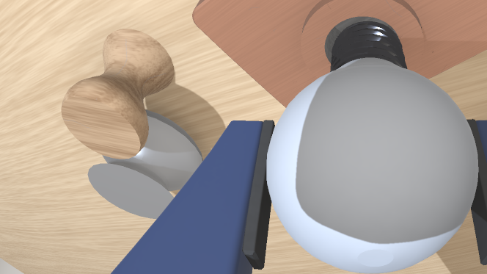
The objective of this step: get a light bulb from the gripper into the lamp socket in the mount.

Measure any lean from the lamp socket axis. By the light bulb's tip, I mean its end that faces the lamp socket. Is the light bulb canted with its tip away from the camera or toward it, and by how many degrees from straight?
Tip away from the camera, 8°
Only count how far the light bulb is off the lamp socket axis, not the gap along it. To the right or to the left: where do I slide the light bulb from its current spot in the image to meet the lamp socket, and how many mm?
To the left, 1 mm
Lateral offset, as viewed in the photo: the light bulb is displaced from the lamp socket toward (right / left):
Right
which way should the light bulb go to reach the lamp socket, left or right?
left
